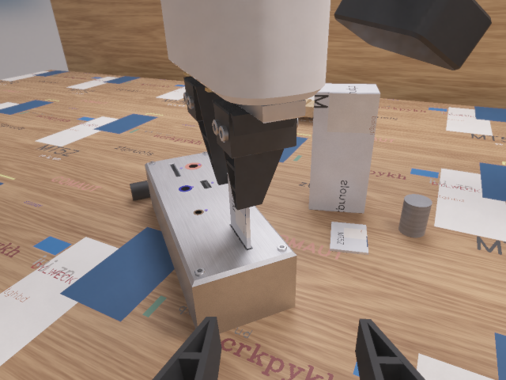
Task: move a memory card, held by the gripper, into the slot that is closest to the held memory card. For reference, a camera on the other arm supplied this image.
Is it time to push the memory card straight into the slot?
Yes. It's lined up and straight, so push it straight in.
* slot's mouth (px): (240, 235)
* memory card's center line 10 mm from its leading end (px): (239, 219)
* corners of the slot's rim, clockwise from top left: (230, 224), (234, 223), (251, 248), (247, 249)
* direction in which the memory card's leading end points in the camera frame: [0.03, 0.88, 0.47]
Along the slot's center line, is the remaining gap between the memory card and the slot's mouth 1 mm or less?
yes
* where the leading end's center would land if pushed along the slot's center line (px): (240, 236)
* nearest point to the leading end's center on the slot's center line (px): (240, 235)
